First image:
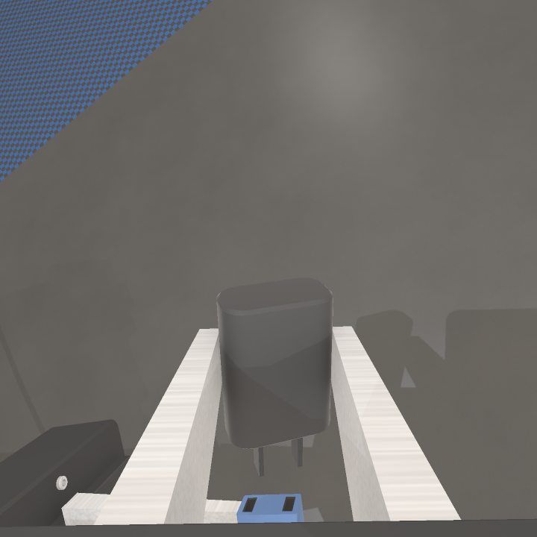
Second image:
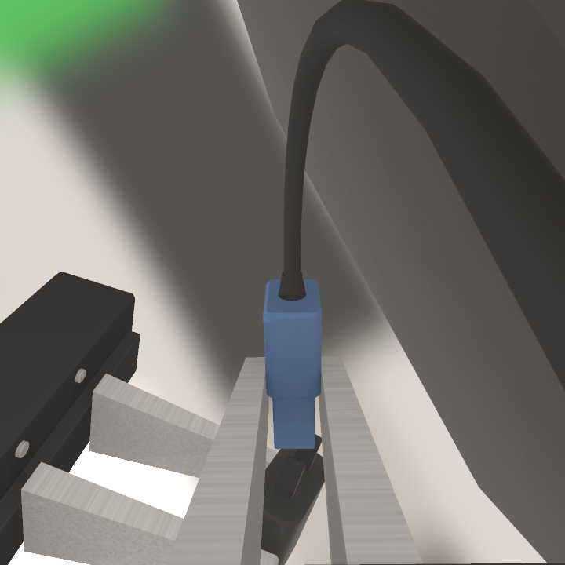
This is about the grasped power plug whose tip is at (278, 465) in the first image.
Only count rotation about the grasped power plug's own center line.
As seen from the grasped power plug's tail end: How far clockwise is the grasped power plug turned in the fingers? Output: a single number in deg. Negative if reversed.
-18

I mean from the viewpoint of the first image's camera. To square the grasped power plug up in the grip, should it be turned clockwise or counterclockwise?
clockwise

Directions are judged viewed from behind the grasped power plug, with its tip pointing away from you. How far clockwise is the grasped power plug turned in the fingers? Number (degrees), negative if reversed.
-18

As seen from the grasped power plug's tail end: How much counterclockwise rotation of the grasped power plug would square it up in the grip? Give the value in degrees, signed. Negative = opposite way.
-18

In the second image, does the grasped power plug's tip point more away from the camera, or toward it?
toward
